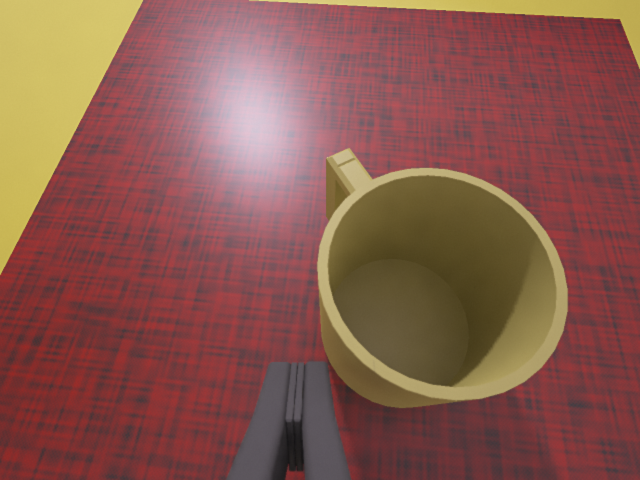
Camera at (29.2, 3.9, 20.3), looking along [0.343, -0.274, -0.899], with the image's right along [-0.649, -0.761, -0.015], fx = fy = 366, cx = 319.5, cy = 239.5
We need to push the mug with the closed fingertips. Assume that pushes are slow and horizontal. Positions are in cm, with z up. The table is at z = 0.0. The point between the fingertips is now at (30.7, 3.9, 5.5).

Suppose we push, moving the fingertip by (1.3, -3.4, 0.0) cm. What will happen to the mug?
It slides, and turns clockwise by about 15° (seen from above).

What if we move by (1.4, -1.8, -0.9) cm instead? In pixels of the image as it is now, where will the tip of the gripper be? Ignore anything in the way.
(312, 332)

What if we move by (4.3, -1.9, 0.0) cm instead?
(270, 274)
